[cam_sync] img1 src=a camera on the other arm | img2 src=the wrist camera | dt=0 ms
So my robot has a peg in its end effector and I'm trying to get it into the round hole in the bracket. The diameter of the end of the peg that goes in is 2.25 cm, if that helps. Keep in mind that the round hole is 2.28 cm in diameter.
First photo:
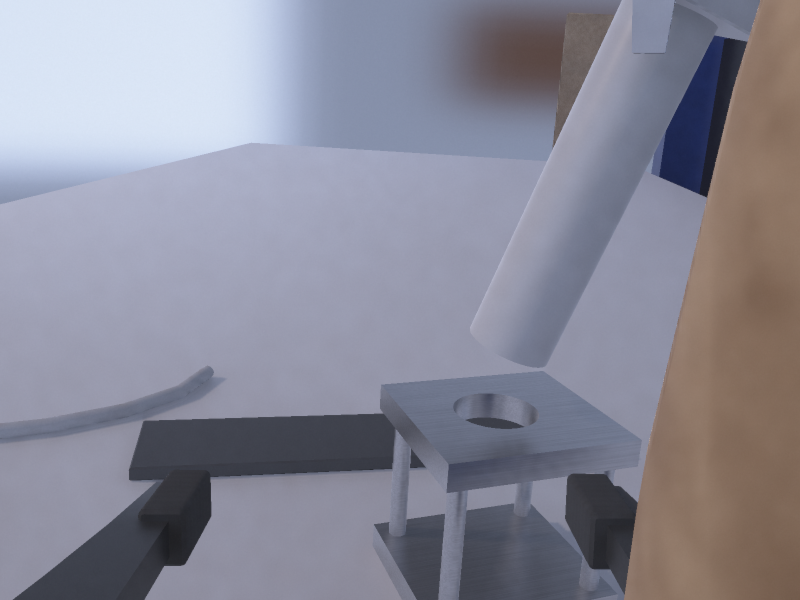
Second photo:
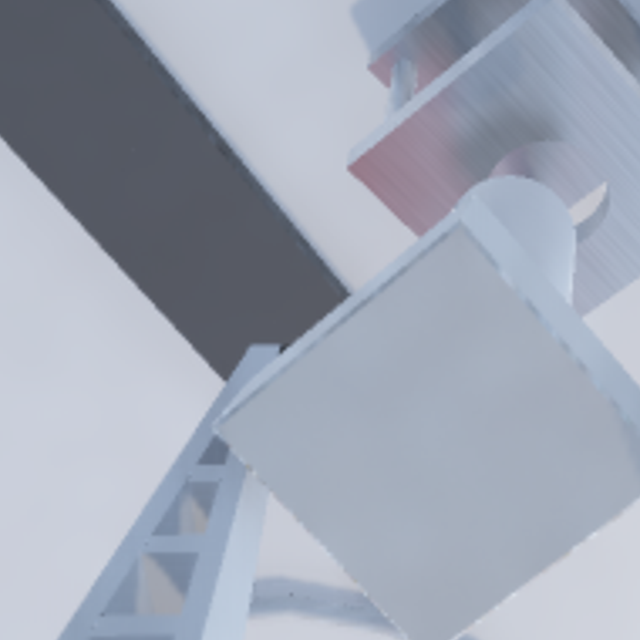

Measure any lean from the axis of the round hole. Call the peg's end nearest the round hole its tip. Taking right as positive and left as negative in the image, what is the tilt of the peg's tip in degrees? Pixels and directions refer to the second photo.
3°

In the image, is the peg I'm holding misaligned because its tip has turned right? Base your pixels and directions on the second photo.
Yes

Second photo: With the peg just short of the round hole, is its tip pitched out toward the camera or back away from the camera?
Back away from the camera

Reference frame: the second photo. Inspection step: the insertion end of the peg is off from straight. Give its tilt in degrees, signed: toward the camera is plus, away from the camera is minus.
-19°

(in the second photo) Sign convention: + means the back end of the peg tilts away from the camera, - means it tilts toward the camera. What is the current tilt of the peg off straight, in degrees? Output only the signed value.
-19

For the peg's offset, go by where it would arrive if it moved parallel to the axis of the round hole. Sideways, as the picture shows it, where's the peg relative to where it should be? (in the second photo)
Too far left

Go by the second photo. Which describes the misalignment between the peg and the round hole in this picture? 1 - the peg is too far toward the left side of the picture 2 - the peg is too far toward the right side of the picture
1
